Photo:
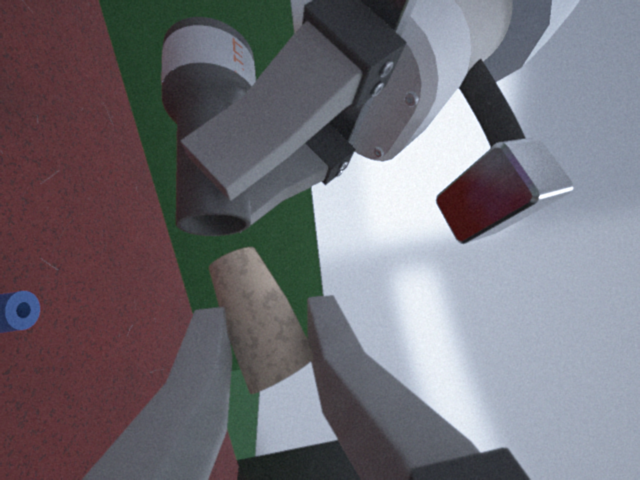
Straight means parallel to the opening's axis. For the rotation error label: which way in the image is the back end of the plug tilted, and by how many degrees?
Right, 20°
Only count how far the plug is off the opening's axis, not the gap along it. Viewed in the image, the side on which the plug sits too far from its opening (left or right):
Right
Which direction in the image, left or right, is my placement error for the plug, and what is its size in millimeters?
Right, 5.0 mm
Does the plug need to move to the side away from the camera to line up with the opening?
Yes
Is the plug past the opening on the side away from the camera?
No
